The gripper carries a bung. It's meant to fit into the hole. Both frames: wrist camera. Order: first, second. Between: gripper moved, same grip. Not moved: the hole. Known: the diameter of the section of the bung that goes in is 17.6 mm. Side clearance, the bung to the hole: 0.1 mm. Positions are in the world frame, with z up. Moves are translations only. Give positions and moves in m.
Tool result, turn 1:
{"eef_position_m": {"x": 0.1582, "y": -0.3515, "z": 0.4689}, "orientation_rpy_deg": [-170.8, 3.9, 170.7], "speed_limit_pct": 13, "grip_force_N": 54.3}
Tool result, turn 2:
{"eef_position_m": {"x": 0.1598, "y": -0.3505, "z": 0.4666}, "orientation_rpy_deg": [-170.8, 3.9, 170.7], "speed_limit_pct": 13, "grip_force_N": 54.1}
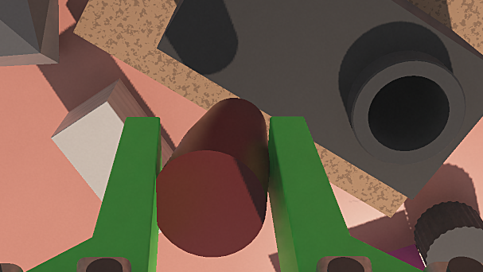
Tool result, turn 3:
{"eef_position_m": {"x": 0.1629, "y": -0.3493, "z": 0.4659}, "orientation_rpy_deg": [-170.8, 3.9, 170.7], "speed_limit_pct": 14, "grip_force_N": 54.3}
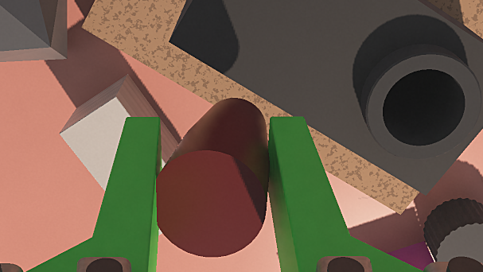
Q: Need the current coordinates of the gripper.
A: {"x": 0.1629, "y": -0.3493, "z": 0.4659}

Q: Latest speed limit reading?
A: 14%

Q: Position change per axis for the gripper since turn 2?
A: {"x": 0.0031, "y": 0.0012, "z": -0.0007}

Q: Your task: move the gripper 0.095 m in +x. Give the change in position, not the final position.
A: {"x": 0.0950, "y": 0.0000, "z": 0.0000}
